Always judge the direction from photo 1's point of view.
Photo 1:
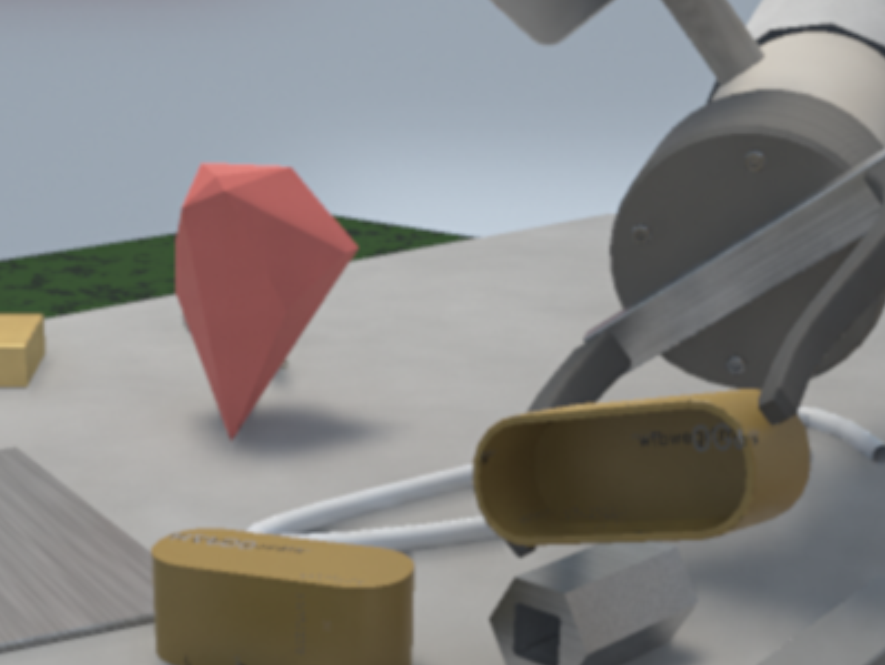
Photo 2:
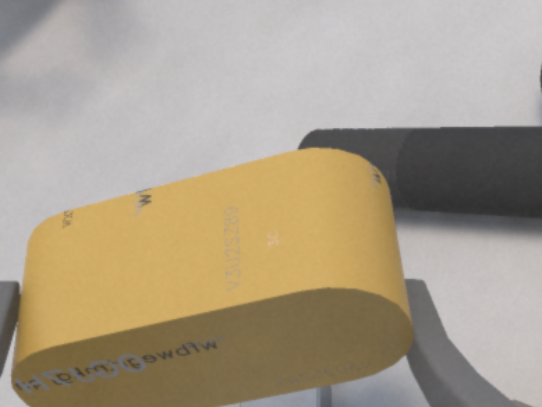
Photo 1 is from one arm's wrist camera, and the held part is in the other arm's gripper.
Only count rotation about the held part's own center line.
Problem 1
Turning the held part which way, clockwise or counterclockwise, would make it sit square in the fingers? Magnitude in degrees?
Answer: 22 deg counterclockwise

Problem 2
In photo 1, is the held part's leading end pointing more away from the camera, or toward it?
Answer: toward

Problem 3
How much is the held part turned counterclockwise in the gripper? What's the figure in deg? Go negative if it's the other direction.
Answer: -22

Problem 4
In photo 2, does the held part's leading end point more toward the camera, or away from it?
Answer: away
